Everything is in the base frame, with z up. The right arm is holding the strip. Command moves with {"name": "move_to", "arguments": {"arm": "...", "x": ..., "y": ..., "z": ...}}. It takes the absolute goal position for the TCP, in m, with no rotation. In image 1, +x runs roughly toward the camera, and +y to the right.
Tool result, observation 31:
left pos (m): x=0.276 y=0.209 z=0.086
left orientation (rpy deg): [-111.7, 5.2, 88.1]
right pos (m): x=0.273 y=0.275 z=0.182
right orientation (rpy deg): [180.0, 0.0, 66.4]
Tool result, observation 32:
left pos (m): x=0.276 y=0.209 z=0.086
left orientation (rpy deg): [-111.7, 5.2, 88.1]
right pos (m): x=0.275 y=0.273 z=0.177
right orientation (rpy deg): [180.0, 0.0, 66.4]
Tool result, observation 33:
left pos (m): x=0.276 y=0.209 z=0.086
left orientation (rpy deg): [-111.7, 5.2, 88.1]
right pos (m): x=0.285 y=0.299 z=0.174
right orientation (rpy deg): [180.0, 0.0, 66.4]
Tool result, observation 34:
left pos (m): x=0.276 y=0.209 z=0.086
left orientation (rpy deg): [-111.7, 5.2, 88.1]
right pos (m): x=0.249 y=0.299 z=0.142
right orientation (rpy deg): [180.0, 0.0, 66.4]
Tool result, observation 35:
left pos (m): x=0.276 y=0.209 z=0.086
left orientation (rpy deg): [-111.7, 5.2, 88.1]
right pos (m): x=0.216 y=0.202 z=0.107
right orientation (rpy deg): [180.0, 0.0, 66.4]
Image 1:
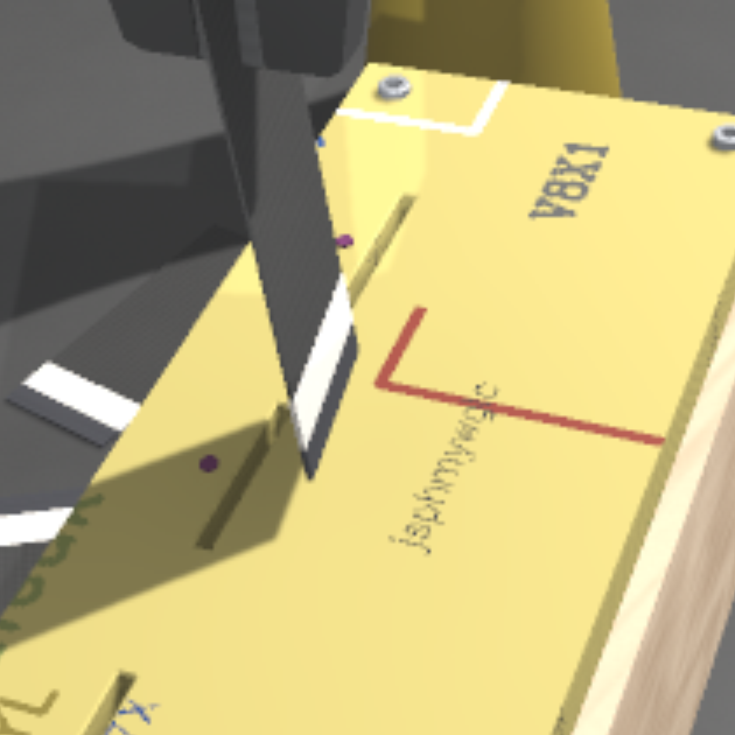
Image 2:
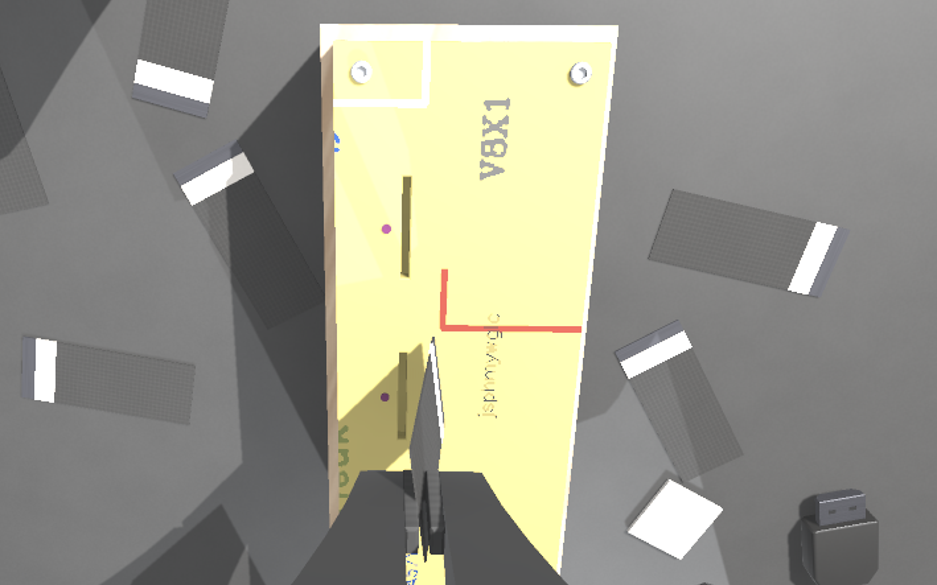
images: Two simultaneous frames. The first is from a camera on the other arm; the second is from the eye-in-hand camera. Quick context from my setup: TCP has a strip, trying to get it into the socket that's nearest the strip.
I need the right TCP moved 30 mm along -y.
{"name": "move_to", "arguments": {"arm": "right", "x": 0.216, "y": 0.172, "z": 0.107}}
